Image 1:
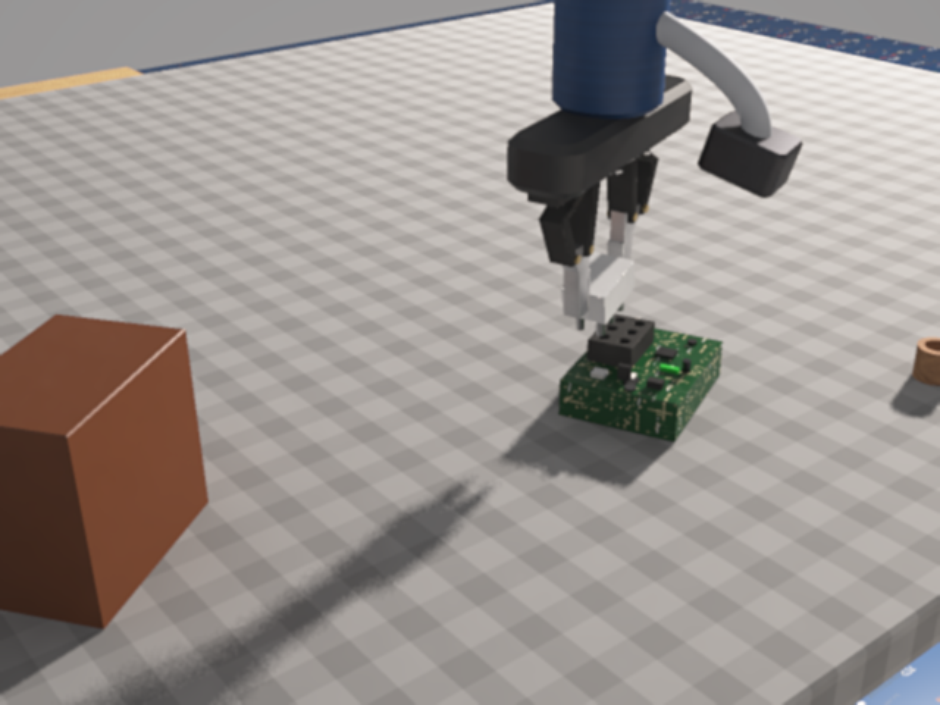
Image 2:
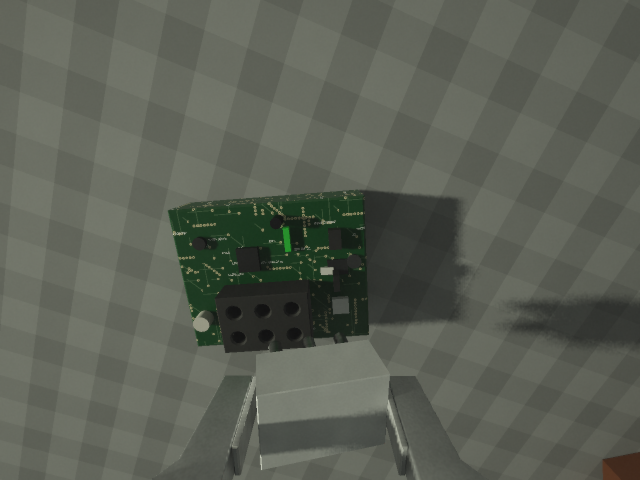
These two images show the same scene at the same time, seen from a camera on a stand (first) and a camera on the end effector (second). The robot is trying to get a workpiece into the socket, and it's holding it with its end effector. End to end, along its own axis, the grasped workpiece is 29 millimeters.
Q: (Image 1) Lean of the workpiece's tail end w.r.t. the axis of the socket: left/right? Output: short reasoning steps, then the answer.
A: Leading end at (600, 318)
20 mm back along its center line: (598, 288)
If it were straight, that would be at (601, 284)
The difference has a component of 2.6 px left
At about 1.88 px/mm, that's 2.6 / 1.88 = 1.4 mm
Its tail end leans asin(1.4 / 20) = 4° that way, so its leading end points right
=> left
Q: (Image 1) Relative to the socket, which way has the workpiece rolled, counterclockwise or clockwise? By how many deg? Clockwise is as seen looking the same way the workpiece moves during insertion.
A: 4 degrees clockwise
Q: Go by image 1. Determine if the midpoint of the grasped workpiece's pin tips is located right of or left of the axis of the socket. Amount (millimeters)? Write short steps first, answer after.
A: Leading end at (600, 318), socket at (621, 330)
Gap along the axis ≈ 13.7 mm
Pushed straight in, it lands at (599, 340)
Its miss has a component of 21.8 px left
Scale that way ≈ 1.81 px/mm
Offset = 21.8 / 1.81 = 12.0 mm
=> 12.0 mm left
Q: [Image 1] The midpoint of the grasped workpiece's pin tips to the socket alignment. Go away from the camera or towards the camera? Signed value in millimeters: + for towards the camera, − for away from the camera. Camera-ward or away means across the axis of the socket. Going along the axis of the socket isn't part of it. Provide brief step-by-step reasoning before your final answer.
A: Image 1: leading end at (600, 318), socket at (621, 330)
Image 2: leading end at (308, 355), socket at (264, 324)
Let g be the gap along the axis, d the offset away from image 1's camera, and s the offset to the right in image 1
s ≈ -12.0 mm
In image 1 it looks 5.8 mm out along the axis: 0.9 g + 0.44 d = 5.8
In image 2 it looks 19.1 mm across the axis (right is positive): -0.73 d - 0.68 s = 19.1
Solving: g = 13.8 mm, d = -15.0 mm
=> -15.0
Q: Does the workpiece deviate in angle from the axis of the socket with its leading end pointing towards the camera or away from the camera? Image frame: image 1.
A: away
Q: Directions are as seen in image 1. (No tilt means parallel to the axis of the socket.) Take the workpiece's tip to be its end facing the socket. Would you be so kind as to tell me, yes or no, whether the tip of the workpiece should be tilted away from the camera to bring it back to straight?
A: No
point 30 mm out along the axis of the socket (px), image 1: (624, 280)
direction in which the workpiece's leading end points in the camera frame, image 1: [0.11, 0.78, 0.61]
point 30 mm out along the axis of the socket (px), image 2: (247, 376)
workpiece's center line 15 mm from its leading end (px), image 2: (316, 384)
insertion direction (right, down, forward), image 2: [0.00, -0.28, 0.96]
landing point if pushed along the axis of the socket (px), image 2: (309, 334)
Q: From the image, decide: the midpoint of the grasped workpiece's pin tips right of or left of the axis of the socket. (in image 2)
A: right
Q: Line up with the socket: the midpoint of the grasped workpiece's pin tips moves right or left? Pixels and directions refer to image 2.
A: left
